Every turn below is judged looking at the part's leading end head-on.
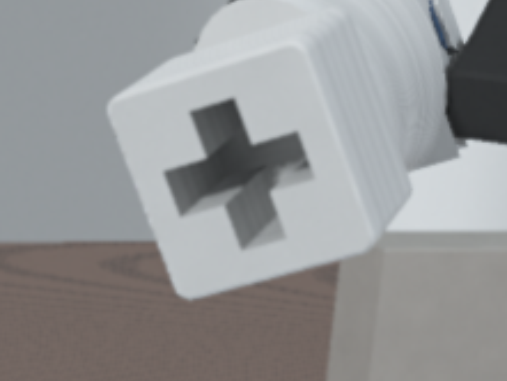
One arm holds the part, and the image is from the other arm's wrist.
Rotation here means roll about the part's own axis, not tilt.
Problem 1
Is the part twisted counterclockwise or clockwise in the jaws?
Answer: counterclockwise
